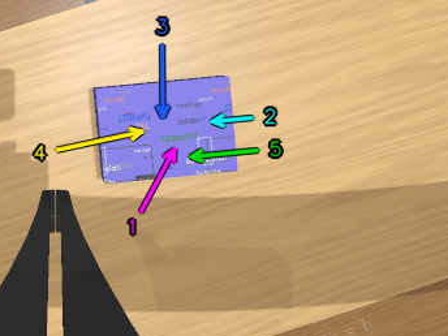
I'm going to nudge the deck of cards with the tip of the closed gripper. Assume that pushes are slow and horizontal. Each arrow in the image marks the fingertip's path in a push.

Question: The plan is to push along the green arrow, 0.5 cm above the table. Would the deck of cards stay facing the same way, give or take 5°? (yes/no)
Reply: no
